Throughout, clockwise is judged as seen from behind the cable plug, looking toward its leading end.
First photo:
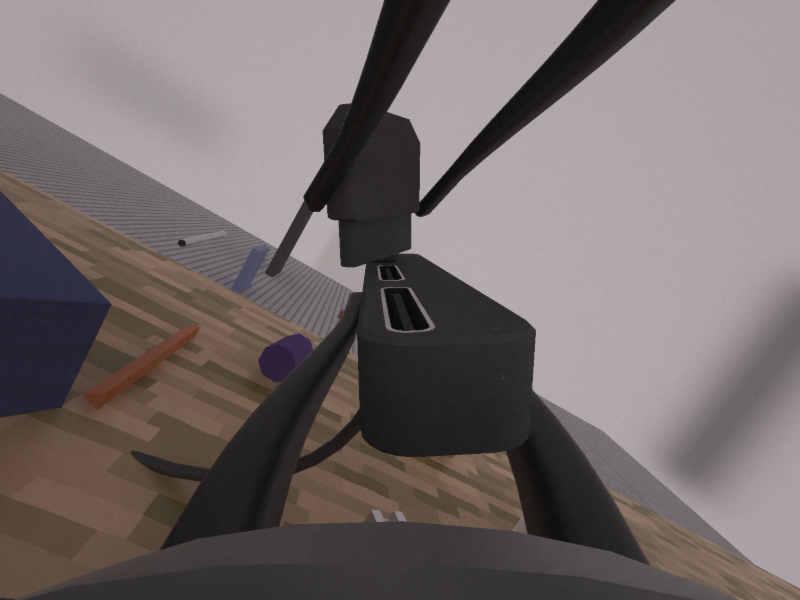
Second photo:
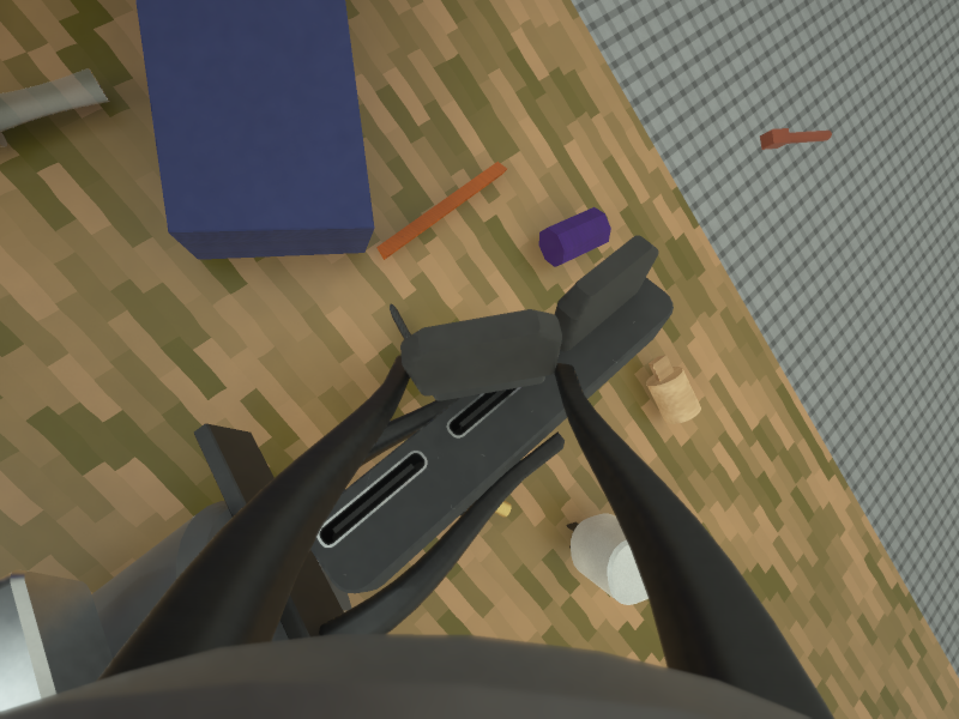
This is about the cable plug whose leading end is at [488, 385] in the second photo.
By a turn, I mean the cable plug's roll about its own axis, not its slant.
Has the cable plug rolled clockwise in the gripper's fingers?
no

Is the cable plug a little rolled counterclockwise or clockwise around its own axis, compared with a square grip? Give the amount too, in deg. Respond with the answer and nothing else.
counterclockwise, 12.1°
